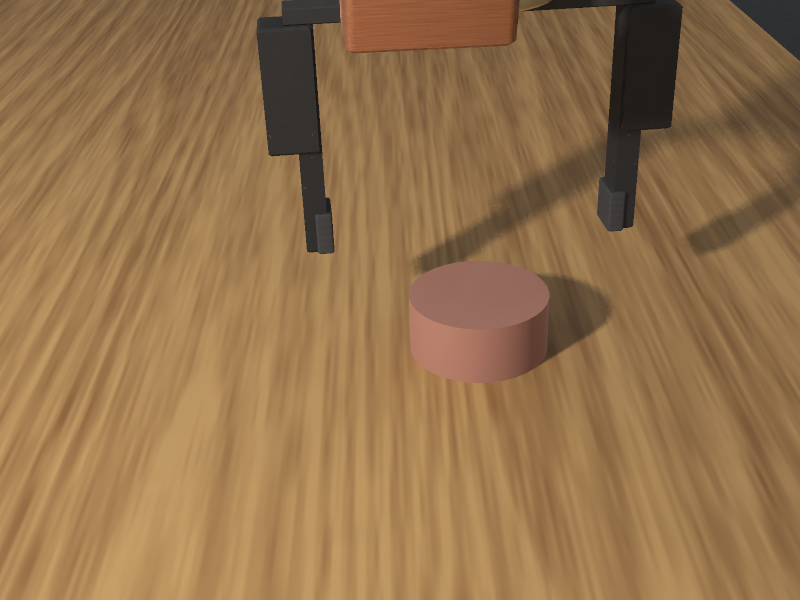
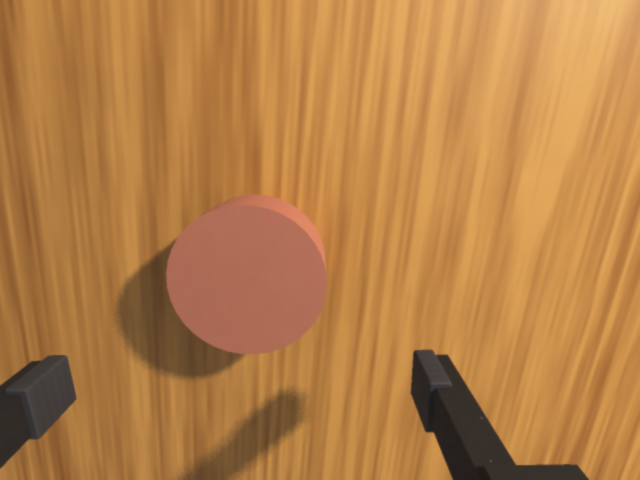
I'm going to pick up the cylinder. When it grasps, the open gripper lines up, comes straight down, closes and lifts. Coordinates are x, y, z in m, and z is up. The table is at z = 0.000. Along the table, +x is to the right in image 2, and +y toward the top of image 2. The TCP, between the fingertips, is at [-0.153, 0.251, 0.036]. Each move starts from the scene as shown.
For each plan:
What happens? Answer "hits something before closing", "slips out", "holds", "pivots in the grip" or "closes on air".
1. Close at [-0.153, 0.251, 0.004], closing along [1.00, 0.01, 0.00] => slips out
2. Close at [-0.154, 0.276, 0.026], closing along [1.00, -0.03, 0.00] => closes on air
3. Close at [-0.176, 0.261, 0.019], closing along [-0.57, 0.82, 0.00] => slips out
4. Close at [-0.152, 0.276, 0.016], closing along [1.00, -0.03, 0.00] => holds
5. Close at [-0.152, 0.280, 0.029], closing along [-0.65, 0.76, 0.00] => closes on air
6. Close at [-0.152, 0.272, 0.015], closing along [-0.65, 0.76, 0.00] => holds
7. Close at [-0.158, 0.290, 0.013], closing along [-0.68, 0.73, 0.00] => holds
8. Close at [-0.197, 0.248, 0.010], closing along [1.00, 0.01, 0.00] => hits something before closing
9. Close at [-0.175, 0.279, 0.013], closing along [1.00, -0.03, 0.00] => holds
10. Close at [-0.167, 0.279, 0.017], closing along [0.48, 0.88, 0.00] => holds
